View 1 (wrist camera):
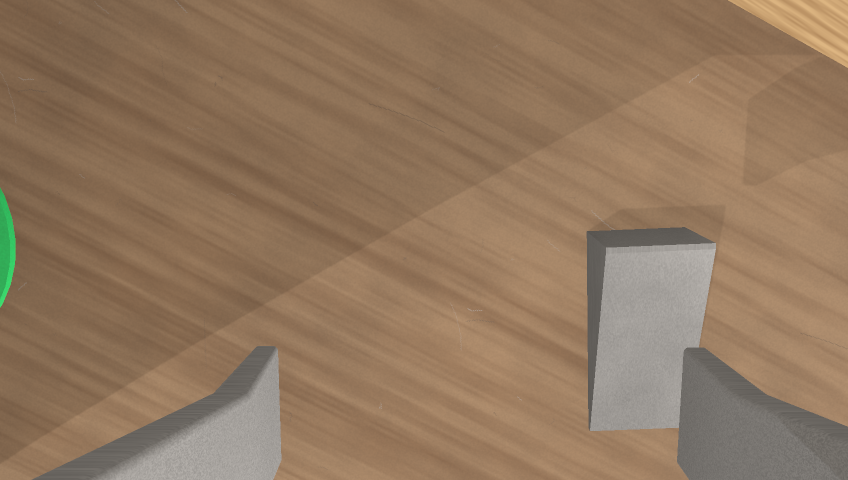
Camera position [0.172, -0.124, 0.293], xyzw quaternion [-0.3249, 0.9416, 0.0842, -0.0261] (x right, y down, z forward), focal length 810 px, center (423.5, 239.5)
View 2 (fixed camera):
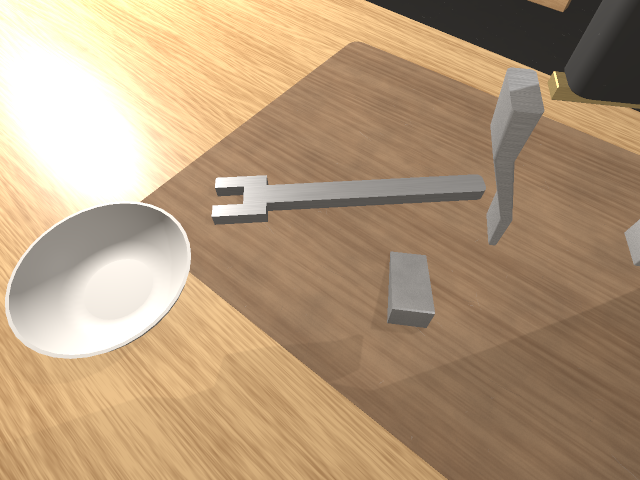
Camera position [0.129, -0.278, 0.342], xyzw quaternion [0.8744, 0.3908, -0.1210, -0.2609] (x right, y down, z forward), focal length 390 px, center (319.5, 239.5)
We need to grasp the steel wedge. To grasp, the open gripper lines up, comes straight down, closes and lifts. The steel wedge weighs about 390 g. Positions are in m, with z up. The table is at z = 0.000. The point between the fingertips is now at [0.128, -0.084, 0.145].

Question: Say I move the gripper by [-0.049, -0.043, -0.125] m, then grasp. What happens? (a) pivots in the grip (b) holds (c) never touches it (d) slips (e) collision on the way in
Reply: b

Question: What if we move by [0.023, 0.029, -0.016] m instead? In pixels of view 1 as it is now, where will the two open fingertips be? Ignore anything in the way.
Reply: [125, 416] and [486, 418]

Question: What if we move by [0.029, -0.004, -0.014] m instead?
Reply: [191, 282] and [566, 283]
